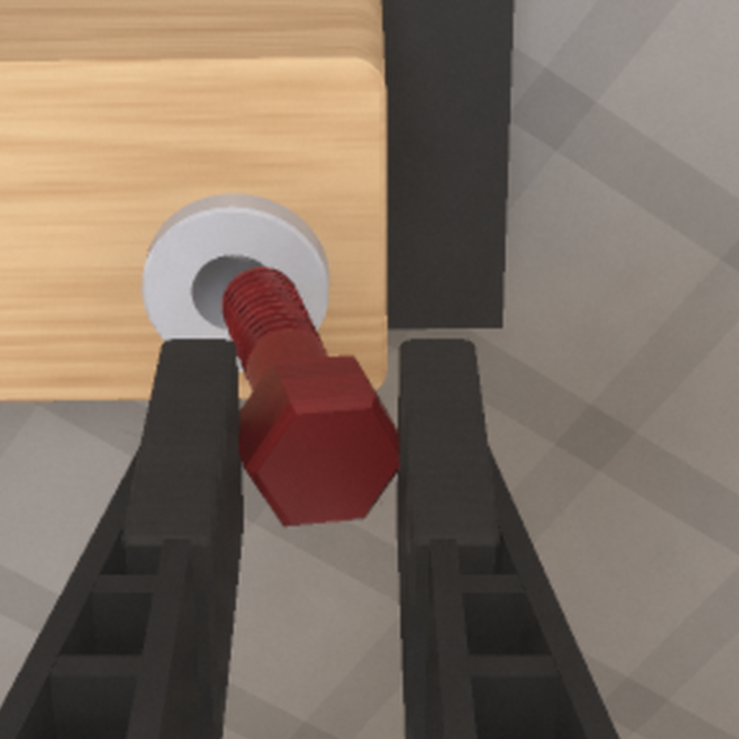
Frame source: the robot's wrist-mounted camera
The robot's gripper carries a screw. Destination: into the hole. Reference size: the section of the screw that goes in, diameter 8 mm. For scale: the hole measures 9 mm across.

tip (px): (258, 300)
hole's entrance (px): (235, 293)
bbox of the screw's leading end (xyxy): [221, 266, 295, 333]
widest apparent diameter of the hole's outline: 87 px
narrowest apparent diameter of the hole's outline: 76 px
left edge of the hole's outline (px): (191, 288)
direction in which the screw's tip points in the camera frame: [-0.25, -0.43, 0.87]
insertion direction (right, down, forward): [0.00, -0.46, 0.89]
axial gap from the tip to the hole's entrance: 4.7 mm
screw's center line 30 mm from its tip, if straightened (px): (239, 473)
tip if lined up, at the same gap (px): (231, 315)
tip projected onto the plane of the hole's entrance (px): (261, 278)

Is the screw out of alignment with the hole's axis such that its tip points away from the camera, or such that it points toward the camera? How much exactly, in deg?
away, 3°

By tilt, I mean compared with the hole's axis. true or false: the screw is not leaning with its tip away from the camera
false

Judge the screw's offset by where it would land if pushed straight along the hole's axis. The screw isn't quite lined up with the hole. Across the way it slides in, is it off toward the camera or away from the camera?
toward

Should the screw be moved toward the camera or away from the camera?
away from the camera

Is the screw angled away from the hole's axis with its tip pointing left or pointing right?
left

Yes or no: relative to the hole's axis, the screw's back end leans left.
no
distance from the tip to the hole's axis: 3.3 mm
